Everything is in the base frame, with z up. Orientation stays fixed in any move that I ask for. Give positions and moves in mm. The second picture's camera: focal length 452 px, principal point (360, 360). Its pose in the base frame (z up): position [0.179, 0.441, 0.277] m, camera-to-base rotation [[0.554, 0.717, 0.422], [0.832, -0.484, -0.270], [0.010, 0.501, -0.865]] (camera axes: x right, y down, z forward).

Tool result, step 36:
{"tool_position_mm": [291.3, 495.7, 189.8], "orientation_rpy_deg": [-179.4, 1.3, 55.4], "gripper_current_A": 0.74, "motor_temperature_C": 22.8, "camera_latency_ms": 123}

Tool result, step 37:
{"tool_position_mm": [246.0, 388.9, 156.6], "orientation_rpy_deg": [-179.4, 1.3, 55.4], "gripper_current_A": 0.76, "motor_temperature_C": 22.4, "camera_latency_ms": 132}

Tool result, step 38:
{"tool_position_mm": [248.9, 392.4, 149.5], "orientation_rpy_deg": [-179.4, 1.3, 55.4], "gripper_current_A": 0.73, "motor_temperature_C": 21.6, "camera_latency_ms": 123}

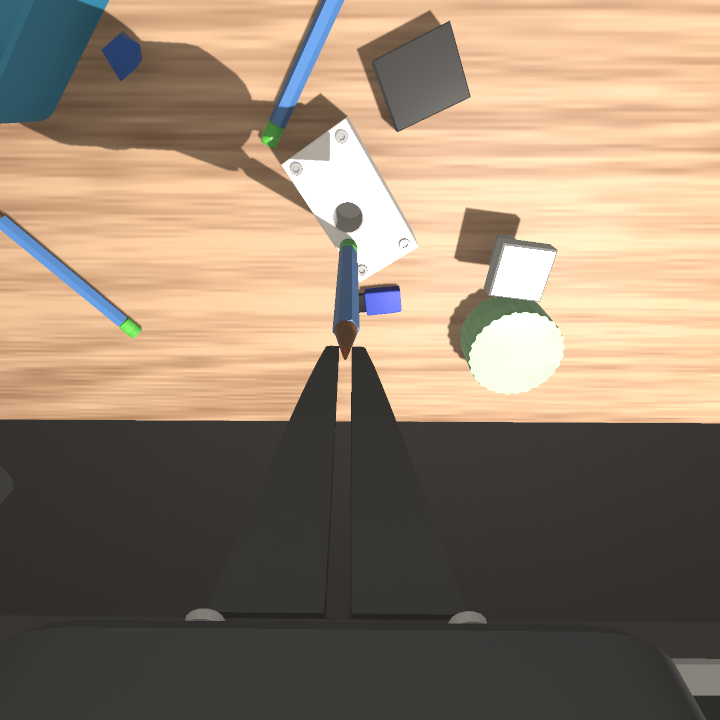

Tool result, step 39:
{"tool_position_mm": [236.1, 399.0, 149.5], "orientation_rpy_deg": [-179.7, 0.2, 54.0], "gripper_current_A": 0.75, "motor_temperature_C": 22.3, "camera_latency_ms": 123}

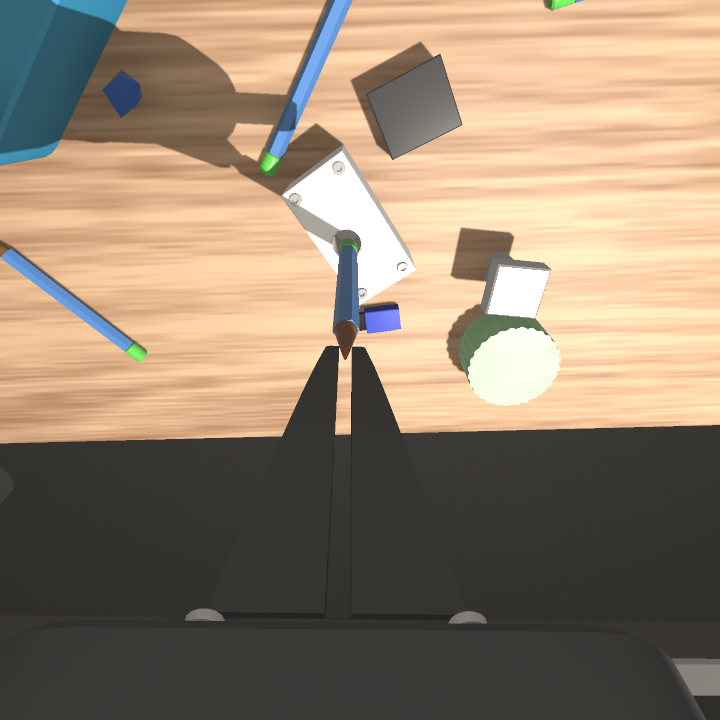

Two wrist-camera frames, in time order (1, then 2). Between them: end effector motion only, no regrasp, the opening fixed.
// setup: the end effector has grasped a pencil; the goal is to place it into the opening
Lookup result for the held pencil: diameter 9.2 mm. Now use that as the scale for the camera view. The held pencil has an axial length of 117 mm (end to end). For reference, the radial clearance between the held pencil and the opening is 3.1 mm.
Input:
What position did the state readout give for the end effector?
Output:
[236.1, 399.0, 149.5]

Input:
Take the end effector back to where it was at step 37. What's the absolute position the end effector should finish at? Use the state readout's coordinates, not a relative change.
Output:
[246.0, 388.9, 156.6]

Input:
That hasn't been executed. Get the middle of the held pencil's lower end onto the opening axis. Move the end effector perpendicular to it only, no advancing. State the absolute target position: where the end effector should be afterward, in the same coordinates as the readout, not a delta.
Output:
[235.5, 398.2, 149.5]

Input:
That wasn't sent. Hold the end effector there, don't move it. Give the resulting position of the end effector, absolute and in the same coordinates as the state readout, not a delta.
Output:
[236.1, 399.0, 149.5]
